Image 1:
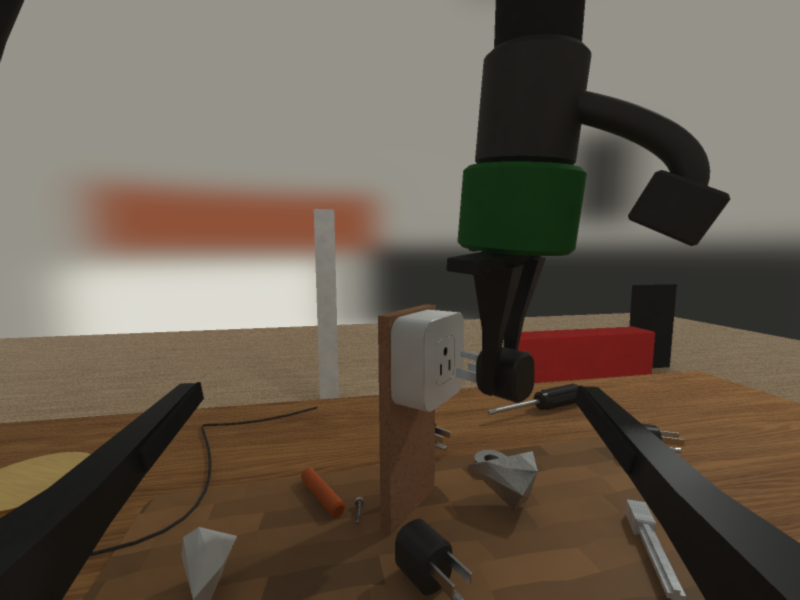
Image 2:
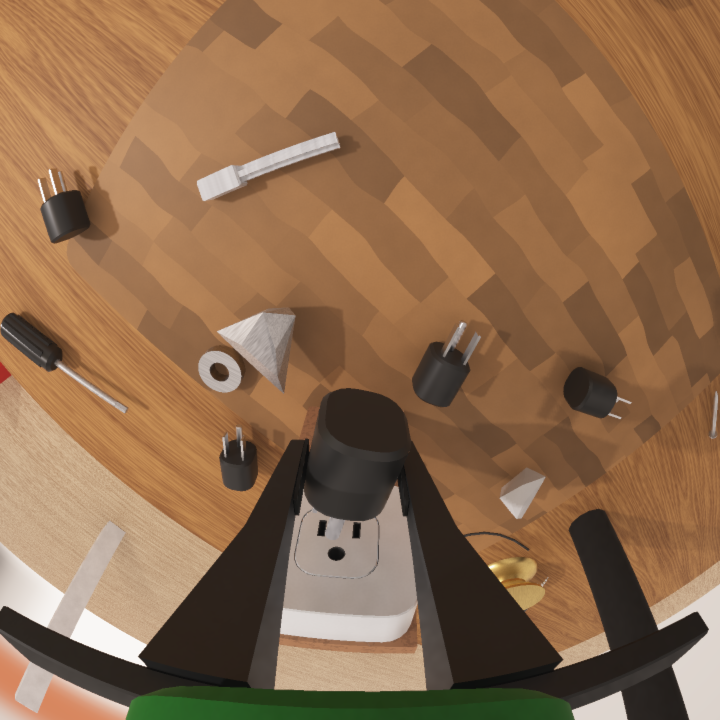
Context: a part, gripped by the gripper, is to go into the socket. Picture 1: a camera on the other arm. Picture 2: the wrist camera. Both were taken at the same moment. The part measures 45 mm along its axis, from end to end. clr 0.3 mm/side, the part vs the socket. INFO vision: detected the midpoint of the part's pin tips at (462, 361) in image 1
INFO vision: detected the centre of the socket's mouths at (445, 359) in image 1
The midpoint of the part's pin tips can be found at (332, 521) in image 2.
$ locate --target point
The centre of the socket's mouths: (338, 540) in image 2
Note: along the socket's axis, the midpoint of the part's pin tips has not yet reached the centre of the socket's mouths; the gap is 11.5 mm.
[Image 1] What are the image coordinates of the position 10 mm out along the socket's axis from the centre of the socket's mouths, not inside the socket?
(459, 362)

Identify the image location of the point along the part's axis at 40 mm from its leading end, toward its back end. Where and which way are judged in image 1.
(516, 376)

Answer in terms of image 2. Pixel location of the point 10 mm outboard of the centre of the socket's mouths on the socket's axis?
(337, 523)

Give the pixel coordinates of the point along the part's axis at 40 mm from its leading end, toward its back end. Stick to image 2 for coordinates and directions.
(361, 433)

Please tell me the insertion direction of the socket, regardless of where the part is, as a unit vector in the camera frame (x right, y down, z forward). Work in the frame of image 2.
[-0.01, 0.89, 0.46]

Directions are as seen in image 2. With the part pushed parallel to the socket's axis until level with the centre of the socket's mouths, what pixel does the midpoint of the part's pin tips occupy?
(333, 540)

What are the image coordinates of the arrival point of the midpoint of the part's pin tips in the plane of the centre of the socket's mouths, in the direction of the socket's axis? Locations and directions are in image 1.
(446, 359)

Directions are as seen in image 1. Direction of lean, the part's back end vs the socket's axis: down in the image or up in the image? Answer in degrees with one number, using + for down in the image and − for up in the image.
4

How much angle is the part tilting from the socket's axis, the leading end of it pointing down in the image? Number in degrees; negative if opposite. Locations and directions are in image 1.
-4

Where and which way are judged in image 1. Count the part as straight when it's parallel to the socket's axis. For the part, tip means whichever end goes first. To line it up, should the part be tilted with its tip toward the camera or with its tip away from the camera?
Tilt it 12° with its tip toward the camera.

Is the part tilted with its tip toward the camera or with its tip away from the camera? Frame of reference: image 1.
It's tilted 12° with its tip away from the camera.

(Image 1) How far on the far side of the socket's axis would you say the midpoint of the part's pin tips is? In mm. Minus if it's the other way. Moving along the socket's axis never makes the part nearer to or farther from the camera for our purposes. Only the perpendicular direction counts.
1.4

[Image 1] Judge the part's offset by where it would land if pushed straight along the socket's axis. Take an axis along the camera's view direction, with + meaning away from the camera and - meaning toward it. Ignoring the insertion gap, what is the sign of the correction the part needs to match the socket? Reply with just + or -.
-

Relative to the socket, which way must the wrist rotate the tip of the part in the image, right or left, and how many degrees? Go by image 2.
Right, 13 degrees

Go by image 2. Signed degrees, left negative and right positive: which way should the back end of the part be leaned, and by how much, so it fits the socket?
-13°

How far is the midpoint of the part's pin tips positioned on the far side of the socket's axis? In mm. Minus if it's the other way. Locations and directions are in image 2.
0.2
